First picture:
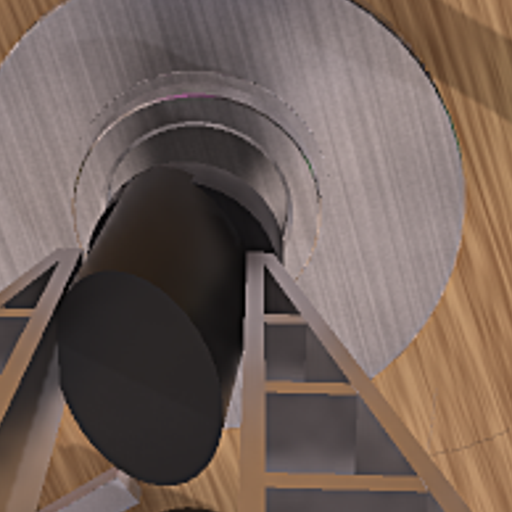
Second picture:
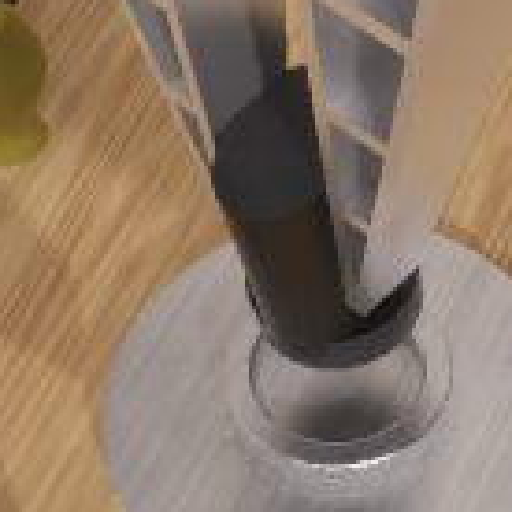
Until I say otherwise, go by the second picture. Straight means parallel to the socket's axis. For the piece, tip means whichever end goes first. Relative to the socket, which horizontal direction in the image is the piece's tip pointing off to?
Right

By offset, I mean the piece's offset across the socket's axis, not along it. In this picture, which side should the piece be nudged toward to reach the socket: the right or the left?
It should be nudged toward the left.

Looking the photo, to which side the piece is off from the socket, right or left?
Right

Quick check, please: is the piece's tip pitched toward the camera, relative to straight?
Yes

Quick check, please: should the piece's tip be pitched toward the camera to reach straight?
No

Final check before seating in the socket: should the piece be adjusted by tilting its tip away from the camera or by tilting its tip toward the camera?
It should be adjusted by tilting its tip 3° away from the camera.

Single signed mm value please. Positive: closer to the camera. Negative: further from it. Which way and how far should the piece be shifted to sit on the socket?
1.3

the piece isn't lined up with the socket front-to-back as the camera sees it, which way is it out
back, away from the camera
